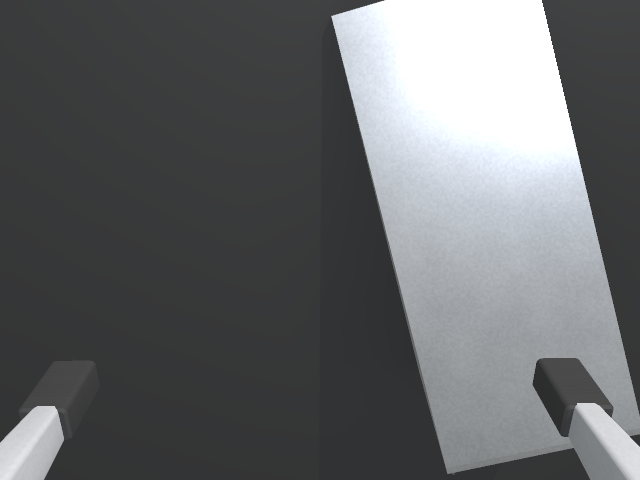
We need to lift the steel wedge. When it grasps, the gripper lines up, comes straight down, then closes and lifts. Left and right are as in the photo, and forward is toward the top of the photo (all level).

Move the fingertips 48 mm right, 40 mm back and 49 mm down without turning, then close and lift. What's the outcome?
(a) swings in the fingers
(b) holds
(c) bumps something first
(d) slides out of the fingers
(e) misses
d

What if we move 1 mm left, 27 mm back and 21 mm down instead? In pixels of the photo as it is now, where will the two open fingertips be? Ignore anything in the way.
(141, 409) and (487, 407)

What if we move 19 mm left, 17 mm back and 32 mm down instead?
(79, 353) and (412, 352)
